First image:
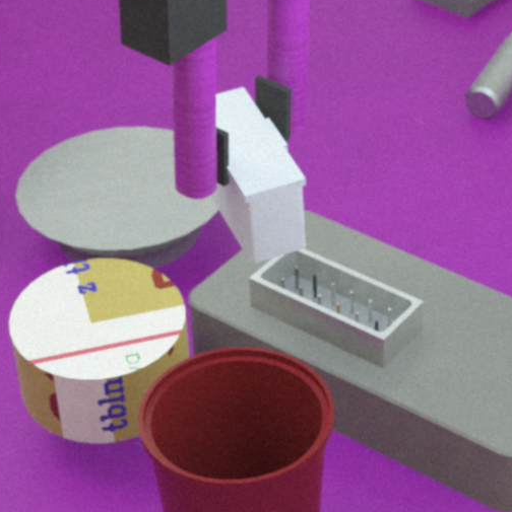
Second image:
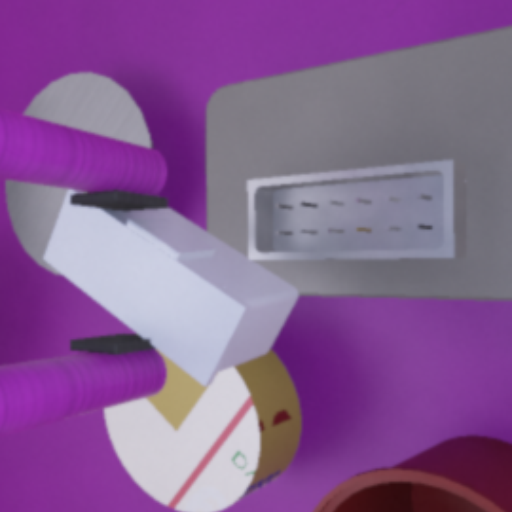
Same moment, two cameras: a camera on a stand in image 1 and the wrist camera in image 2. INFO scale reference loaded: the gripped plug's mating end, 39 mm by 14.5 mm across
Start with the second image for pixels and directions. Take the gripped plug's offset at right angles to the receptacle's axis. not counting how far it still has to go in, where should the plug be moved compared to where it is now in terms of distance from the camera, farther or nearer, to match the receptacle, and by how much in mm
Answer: nearer, 17 mm

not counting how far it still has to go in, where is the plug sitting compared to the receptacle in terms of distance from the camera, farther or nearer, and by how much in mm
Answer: farther, 17 mm

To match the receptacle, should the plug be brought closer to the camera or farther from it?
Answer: Closer

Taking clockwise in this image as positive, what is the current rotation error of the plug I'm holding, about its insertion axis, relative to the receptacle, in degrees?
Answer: +31°

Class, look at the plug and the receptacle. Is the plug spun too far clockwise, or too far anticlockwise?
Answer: clockwise

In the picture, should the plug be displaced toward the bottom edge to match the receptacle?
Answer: No

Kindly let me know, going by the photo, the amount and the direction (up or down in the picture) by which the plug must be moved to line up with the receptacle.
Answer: Up, 12 mm

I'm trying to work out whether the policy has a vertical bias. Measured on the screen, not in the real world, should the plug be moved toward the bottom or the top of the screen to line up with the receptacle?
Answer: Top

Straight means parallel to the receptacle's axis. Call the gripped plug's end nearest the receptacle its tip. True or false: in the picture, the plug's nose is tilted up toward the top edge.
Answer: True

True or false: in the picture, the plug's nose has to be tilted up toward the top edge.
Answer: False

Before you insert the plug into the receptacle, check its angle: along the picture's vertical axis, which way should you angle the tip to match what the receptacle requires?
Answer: Down

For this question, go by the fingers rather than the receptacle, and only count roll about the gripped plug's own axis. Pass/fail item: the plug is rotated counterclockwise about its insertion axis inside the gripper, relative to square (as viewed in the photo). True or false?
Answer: False

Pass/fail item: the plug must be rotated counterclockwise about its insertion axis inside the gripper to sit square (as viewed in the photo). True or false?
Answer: True

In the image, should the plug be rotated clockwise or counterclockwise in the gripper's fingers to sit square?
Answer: counterclockwise
